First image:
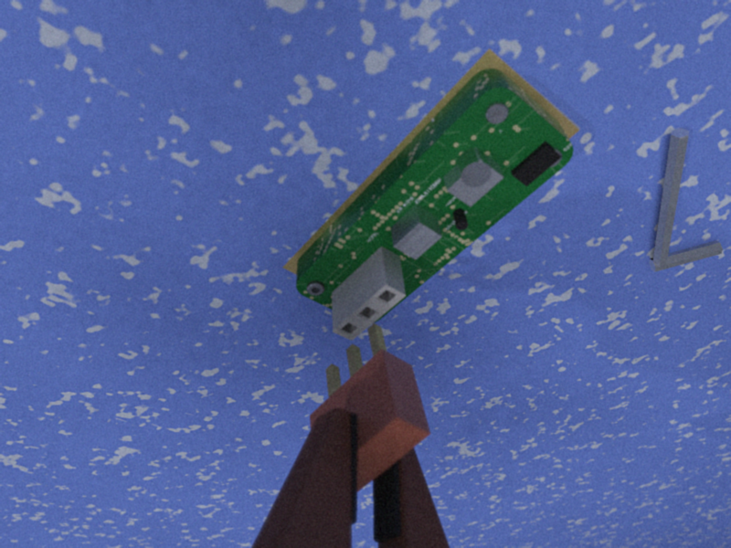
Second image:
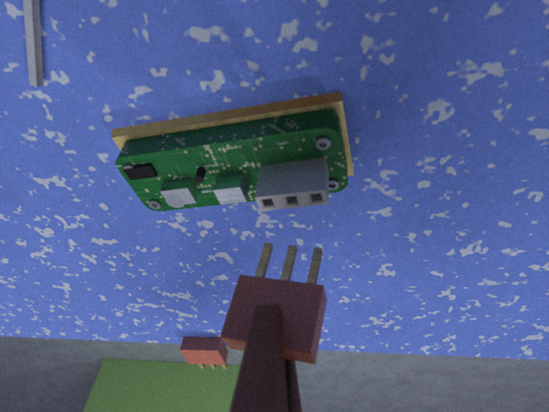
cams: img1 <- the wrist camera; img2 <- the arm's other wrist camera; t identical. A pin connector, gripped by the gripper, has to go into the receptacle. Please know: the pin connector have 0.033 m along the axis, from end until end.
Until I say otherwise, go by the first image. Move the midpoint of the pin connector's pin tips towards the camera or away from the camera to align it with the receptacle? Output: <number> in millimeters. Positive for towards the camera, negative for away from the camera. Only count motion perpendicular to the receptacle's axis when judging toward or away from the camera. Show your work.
The first image: tip at (352, 348), receptacle at (368, 314)
The second image: tip at (293, 247), receptacle at (291, 200)
Let g be the gap along the axis, d the offset away from the first image's camera, and s the offset to the right in the first image
s ≈ -4.4 mm
In the first image it looks 8.1 mm out along the axis: 0.76 g + 0.66 d + 0.01 s = 8.1
In the second image it looks 14.3 mm out along the axis: 0.76 g - 0.54 d - 0.36 s = 14.3
Solving: g = 14.0 mm, d = -3.8 mm
So: -3.8

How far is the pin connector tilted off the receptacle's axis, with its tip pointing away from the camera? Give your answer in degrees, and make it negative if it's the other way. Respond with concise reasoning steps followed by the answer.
If it were straight, the pin connector would be seen about 52° from end-on
It's seen about 44° from end-on
Its back end leans 52 - 44 = 8° towards the camera, so its tip points away from the camera
So: 8

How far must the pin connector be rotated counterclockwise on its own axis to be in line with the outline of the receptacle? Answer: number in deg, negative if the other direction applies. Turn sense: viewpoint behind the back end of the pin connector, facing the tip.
3

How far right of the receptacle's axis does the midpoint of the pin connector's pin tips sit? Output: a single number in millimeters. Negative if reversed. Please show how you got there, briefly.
Tip at (352, 348), receptacle at (368, 314)
Gap along the axis ≈ 14.1 mm
Pushed straight in, it lands at (350, 305)
Its miss has a component of 16.6 px left
Scale that way ≈ 3.78 px/mm
Offset = 16.6 / 3.78 = 4.4 mm
So: -4.4

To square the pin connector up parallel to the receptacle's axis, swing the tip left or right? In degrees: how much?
right, 5°
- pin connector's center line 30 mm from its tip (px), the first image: (369, 450)
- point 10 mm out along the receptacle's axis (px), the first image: (370, 343)
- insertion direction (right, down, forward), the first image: [-0.05, -0.70, 0.71]
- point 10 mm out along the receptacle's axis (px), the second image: (289, 225)
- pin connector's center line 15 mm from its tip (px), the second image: (282, 290)
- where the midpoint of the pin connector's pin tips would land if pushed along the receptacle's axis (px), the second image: (295, 212)
